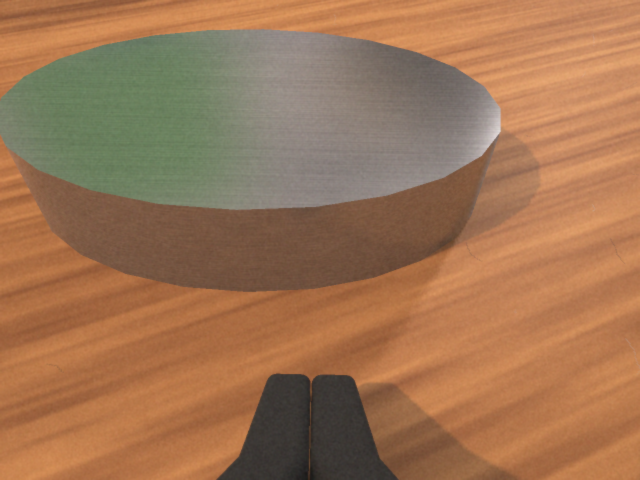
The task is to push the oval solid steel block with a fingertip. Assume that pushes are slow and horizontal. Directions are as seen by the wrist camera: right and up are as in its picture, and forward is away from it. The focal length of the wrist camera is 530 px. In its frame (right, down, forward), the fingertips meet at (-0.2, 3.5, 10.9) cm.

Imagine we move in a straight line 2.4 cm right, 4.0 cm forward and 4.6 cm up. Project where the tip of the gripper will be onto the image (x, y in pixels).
(399, 203)

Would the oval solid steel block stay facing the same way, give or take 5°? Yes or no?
No

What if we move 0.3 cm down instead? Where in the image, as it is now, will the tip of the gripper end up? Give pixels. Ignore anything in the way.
(310, 426)
